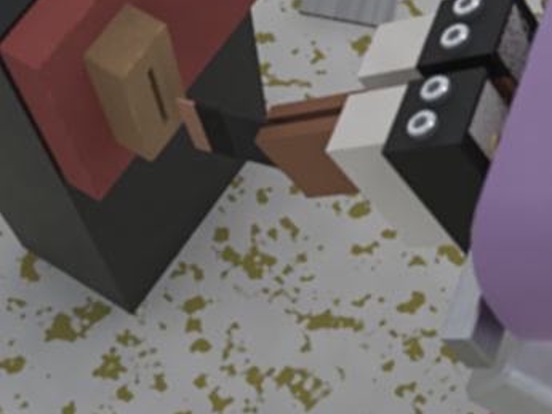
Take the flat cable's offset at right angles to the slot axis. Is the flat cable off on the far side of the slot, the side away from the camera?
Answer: Yes
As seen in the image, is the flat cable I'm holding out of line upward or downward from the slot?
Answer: downward
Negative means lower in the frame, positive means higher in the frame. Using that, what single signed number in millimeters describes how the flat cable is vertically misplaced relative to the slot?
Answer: -2.0 mm
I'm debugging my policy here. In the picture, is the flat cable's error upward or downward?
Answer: Downward
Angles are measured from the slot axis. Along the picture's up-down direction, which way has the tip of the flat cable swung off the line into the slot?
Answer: Downward
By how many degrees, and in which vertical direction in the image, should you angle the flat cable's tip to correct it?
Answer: 14° up
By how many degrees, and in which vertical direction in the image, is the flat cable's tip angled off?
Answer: 14° down
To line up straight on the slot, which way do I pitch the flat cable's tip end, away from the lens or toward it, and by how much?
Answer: Away from the lens, 2°
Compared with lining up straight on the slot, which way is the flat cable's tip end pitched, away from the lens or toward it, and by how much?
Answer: Toward the lens, 2°
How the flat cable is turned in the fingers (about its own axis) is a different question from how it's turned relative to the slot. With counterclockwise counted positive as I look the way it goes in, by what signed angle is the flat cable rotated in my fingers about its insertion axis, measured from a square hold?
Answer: 8°
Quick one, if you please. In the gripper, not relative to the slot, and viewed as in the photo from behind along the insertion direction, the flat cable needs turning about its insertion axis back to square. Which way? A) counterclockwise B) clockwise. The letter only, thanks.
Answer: B
